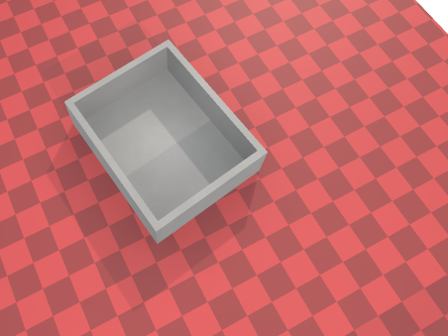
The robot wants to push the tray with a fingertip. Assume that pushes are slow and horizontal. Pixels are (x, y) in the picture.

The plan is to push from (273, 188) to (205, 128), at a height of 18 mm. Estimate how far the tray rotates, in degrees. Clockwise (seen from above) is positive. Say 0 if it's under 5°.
-22
